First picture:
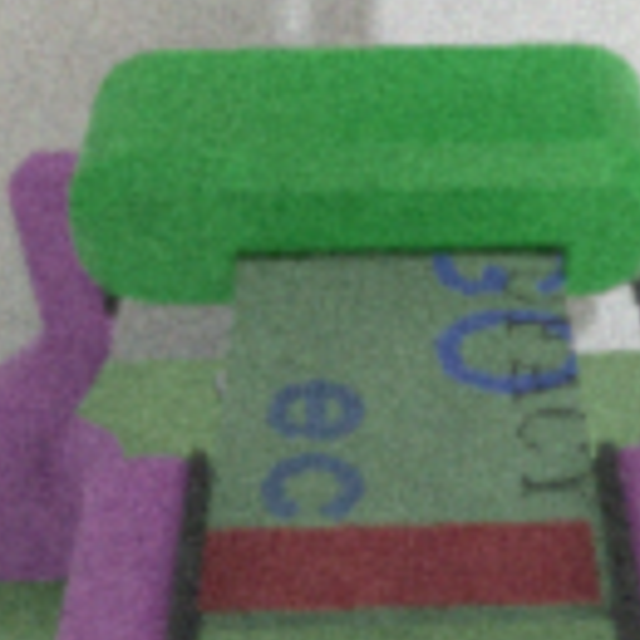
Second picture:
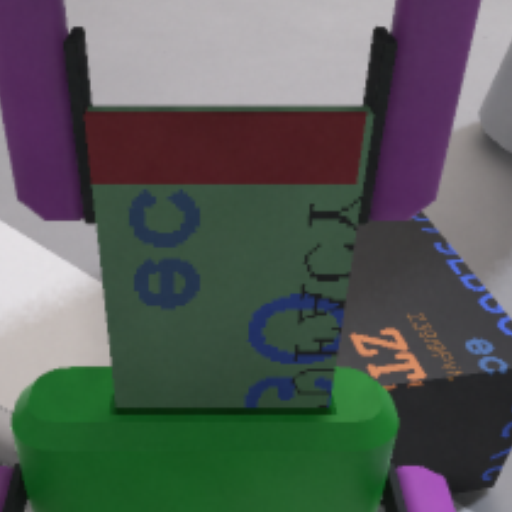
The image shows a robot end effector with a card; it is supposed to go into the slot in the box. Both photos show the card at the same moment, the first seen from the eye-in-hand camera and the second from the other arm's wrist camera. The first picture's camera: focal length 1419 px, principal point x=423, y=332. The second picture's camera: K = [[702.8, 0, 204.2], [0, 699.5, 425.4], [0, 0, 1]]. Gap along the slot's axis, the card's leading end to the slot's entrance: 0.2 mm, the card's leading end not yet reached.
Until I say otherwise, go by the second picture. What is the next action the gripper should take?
It's lined up and straight, so guide it straight in.
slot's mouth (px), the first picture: x=399, y=265
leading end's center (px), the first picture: x=399, y=267
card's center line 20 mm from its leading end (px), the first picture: x=403, y=464
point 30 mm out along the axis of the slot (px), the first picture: x=405, y=587
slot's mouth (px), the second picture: x=222, y=403
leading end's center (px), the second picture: x=222, y=402
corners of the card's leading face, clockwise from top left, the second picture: x=117, y=397, x=326, y=397, x=329, y=408, x=116, y=408
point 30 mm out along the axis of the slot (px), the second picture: x=228, y=134
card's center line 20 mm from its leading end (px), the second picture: x=225, y=240
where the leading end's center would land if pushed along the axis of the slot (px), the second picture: x=222, y=403
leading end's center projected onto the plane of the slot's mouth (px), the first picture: x=399, y=265
